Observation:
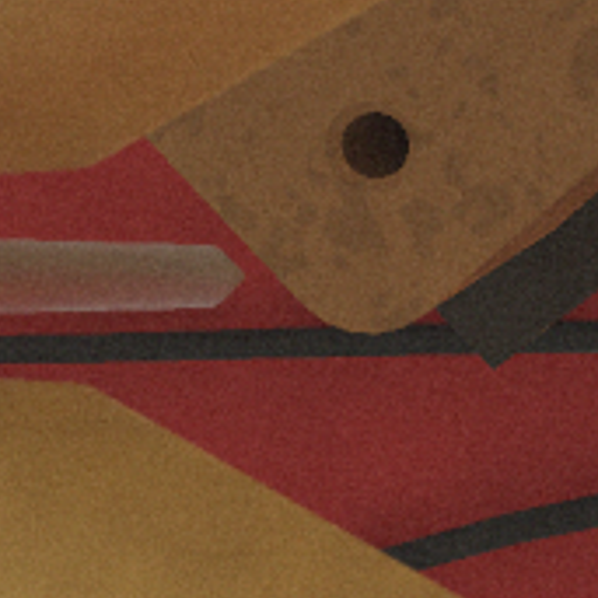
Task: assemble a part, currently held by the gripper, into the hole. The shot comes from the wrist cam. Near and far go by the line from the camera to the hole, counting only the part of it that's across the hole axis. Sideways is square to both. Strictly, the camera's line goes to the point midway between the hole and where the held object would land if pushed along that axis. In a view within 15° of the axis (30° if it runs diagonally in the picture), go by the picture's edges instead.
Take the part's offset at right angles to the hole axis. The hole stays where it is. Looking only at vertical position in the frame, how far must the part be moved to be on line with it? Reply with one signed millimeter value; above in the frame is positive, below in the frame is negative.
+3.4 mm
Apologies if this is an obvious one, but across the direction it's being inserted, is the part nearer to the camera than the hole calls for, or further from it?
further
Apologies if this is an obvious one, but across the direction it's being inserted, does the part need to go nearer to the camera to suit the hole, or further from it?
nearer
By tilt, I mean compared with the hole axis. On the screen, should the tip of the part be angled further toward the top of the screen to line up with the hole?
Yes
